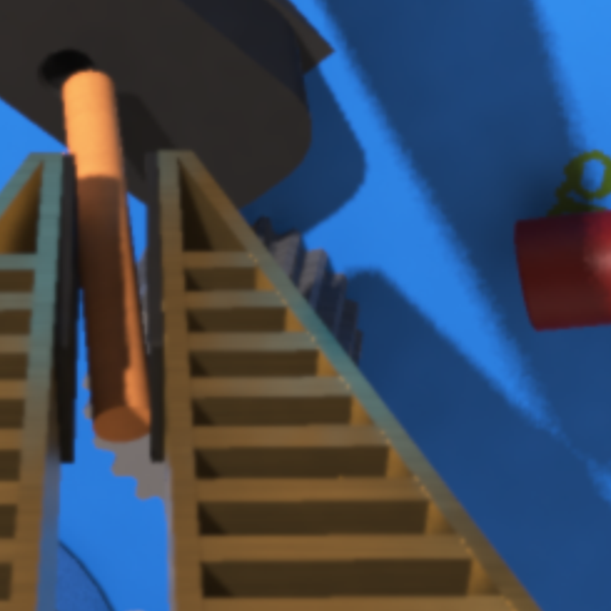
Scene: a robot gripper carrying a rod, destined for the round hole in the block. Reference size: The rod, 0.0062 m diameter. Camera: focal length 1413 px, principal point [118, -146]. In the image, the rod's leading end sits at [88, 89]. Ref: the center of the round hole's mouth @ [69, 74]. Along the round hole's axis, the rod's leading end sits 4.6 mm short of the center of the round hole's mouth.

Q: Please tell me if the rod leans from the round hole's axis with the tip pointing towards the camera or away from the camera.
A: towards
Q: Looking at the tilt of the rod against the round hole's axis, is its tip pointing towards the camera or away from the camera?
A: towards
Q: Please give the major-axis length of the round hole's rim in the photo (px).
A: 53 px
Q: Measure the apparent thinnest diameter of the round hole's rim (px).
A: 42 px
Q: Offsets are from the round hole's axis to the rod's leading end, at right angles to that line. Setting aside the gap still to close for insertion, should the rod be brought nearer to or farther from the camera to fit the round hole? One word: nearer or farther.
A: farther
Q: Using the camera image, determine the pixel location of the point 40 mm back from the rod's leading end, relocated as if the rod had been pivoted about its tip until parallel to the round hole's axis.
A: [81, 351]
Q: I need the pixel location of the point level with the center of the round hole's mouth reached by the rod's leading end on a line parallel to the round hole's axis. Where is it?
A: [89, 66]
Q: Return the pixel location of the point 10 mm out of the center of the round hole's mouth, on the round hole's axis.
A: [66, 126]
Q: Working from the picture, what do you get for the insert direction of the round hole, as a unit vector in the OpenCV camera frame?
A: [0.00, -0.50, 0.87]
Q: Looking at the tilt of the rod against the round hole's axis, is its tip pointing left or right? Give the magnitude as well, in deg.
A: left, 6°
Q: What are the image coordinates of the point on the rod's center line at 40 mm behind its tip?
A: [119, 378]
